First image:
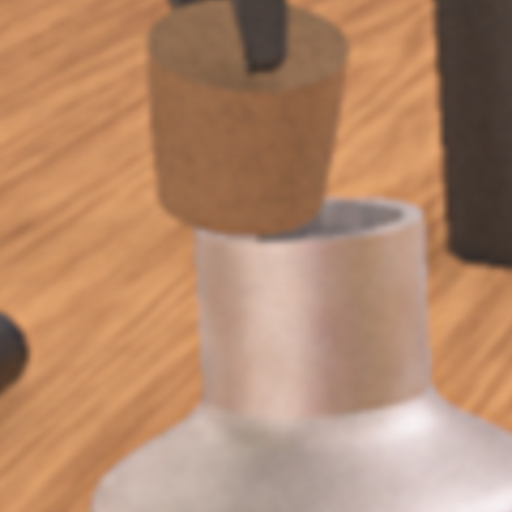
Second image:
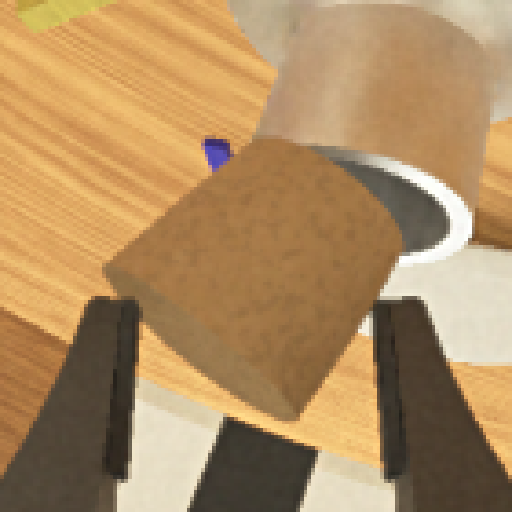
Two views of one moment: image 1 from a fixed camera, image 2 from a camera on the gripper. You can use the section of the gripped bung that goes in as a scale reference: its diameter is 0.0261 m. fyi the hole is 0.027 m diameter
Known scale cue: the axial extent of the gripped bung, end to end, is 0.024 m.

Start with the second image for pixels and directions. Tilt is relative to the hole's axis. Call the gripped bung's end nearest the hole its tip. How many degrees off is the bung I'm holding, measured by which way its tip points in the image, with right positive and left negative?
20°
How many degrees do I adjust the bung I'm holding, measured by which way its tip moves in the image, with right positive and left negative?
-20°
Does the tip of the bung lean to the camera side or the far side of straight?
It leans to the camera side, by 3°.
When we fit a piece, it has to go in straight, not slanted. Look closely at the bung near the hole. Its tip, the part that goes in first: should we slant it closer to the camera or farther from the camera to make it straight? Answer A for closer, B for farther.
B
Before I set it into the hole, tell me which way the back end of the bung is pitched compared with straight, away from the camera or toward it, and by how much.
Away from the camera by 3°
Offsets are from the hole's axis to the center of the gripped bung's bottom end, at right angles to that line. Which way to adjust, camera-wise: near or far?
Far.
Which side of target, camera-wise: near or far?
Near.
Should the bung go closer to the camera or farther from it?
Farther
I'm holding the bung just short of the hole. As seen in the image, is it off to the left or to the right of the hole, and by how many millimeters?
To the left, 4.0 mm
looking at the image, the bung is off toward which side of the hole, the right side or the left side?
the left side
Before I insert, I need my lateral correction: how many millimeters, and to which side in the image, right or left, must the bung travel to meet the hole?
4.0 mm, right
